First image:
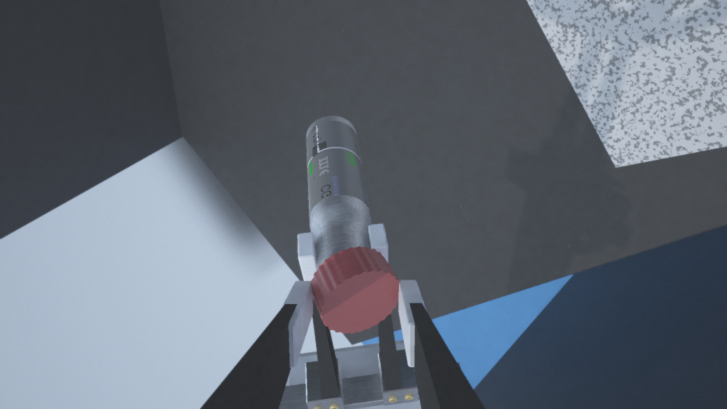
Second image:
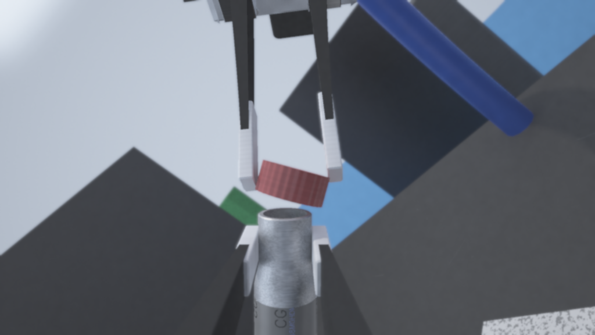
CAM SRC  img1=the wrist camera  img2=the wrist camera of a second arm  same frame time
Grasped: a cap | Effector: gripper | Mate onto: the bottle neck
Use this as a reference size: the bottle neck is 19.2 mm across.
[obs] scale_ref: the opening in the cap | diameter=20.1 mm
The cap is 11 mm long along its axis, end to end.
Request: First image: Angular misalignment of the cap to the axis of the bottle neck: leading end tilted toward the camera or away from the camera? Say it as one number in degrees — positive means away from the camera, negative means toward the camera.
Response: 6

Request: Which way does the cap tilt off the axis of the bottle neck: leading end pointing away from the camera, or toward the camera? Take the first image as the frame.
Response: away

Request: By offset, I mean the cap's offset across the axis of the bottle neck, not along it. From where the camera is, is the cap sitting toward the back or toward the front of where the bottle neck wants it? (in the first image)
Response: front

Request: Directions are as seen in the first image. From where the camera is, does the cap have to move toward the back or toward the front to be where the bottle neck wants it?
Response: back
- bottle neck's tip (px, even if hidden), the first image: (346, 280)
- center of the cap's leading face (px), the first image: (349, 278)
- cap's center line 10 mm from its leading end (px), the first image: (360, 300)
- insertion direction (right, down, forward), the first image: [-0.11, -0.69, 0.72]
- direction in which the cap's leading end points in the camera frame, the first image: [-0.36, -0.56, 0.75]
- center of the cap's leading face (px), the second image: (288, 197)
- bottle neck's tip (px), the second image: (285, 213)
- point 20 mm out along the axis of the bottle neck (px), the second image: (284, 156)
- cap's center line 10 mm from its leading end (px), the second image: (295, 171)
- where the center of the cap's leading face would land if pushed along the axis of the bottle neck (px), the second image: (288, 209)
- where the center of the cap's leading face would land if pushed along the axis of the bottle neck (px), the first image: (348, 267)

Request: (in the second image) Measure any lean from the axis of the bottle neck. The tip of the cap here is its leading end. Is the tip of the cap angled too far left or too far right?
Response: Too far left
